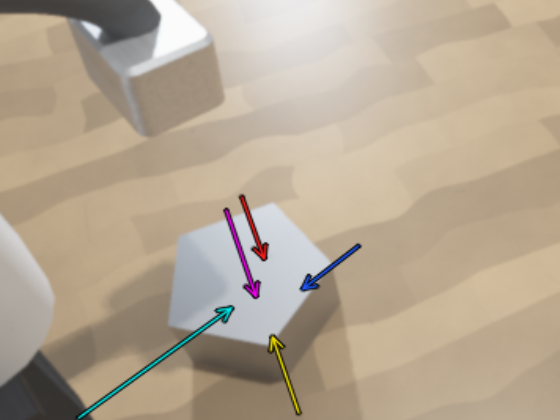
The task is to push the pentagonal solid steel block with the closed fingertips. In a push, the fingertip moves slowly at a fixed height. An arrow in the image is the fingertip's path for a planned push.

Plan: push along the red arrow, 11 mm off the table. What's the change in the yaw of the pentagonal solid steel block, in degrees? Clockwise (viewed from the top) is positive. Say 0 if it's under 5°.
10

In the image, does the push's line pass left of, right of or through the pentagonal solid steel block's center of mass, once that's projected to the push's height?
Right of it

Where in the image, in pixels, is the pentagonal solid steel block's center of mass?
[253, 292]

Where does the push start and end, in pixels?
From [241, 196] to [264, 258]
